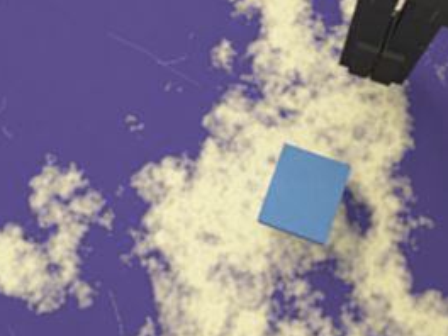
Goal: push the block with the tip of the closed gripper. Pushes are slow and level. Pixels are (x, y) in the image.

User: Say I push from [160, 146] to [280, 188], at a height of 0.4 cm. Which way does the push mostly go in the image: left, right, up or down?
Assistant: right

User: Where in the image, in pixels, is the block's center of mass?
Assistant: [303, 194]

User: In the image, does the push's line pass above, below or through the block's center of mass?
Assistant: Through it

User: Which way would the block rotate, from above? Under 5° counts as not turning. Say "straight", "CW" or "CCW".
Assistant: straight
